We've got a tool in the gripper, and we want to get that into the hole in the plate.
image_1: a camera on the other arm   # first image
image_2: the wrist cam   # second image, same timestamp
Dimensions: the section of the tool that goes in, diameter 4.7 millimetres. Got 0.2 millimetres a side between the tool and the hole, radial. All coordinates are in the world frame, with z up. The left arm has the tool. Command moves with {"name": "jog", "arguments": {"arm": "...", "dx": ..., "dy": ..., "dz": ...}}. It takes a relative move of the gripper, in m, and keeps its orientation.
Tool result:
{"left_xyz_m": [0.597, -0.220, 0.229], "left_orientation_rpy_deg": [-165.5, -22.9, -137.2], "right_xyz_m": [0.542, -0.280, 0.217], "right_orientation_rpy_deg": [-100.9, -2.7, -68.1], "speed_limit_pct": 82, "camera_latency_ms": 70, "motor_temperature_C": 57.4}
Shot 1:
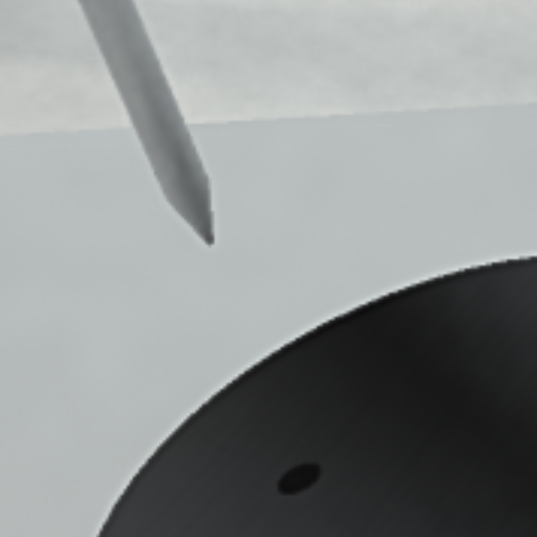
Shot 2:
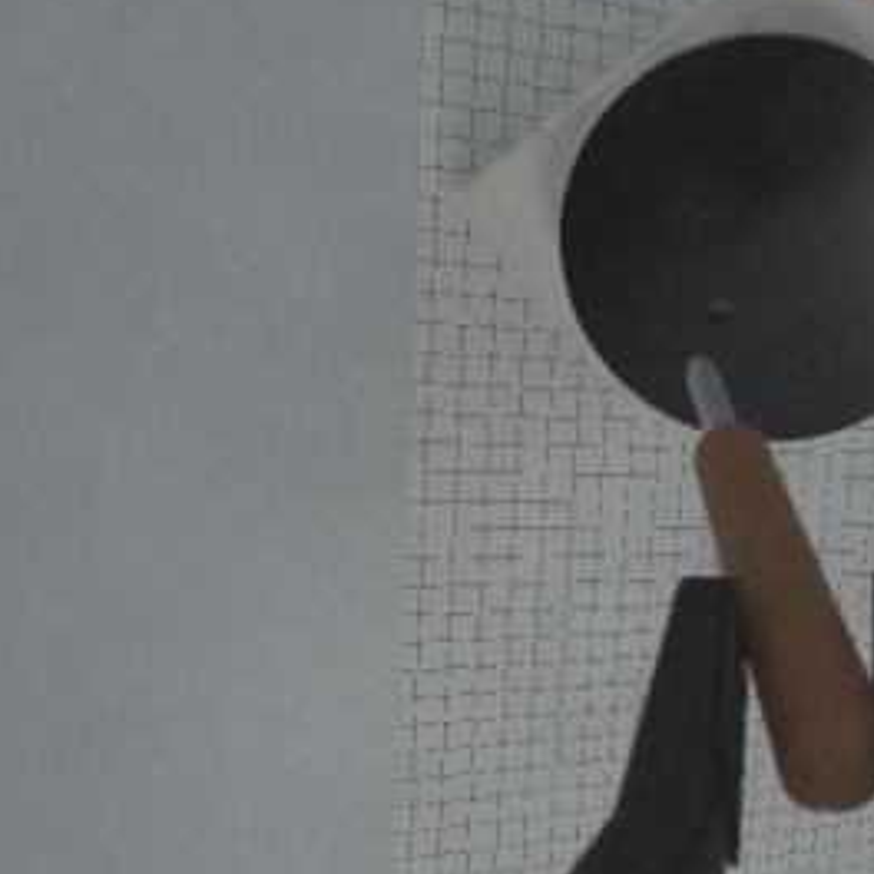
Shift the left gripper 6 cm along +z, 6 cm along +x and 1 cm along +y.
{"name": "jog", "arguments": {"arm": "left", "dx": 0.060, "dy": 0.010, "dz": 0.060}}
